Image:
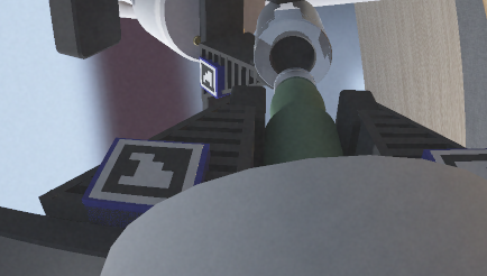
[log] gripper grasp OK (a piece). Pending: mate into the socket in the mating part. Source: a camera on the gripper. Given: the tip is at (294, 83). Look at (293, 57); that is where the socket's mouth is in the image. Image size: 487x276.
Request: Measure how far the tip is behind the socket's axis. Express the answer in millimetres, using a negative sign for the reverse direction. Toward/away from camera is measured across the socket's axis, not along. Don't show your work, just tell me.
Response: 4.4
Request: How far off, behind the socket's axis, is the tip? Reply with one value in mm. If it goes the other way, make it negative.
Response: 4.4
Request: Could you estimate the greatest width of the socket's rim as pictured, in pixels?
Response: 44
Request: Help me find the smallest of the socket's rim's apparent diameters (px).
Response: 41
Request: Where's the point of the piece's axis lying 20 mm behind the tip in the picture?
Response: (298, 114)
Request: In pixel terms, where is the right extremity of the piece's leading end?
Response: (311, 81)
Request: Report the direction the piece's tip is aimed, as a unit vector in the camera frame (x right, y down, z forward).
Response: [0.00, -0.46, 0.89]
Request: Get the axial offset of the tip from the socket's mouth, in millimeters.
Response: 11.5
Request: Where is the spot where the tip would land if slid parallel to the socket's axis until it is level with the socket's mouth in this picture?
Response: (292, 68)
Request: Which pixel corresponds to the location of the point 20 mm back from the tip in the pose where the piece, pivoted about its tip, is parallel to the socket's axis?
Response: (298, 114)
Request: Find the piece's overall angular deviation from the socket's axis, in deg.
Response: 0
